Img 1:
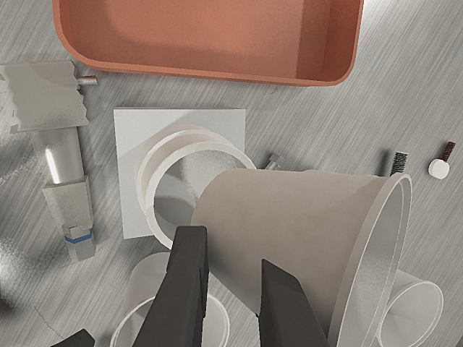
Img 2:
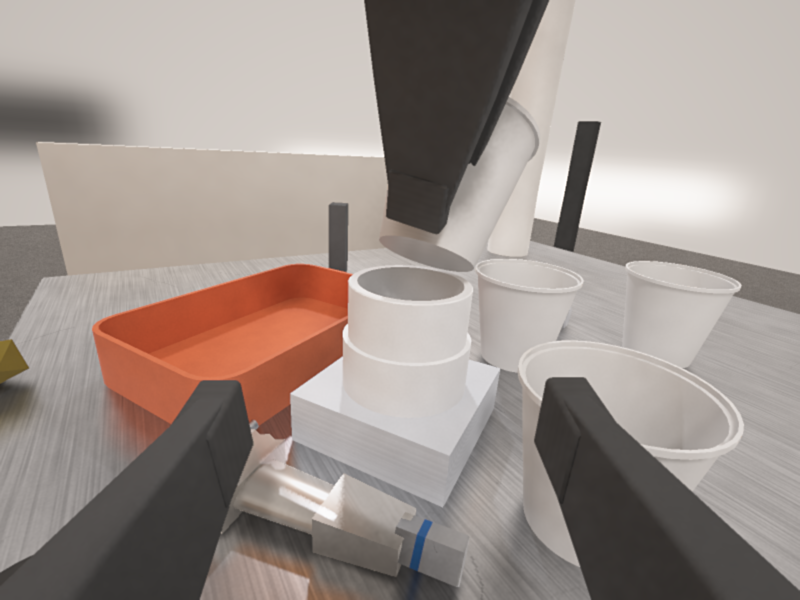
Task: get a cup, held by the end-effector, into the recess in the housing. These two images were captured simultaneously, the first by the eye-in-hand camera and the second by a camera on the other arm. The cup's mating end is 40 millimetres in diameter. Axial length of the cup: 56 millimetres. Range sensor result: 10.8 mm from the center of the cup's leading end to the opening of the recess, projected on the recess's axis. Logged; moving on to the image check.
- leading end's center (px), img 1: [227, 217]
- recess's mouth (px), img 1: [207, 201]
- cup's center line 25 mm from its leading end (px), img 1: [283, 240]
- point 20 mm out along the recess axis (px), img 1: [222, 220]
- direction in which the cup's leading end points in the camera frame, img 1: [-0.76, -0.21, 0.62]
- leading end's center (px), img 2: [425, 254]
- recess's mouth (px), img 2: [410, 281]
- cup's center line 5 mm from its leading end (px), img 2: [429, 243]
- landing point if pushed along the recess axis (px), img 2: [423, 280]
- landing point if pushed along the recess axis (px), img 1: [219, 207]
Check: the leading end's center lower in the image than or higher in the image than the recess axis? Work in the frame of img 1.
lower
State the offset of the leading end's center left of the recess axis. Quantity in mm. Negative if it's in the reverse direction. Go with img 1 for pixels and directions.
-5
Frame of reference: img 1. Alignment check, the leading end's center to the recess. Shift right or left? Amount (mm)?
left, 5 mm
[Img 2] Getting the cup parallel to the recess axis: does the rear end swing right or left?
left
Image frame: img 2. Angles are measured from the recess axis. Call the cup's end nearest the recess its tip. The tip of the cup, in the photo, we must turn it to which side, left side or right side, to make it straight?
right
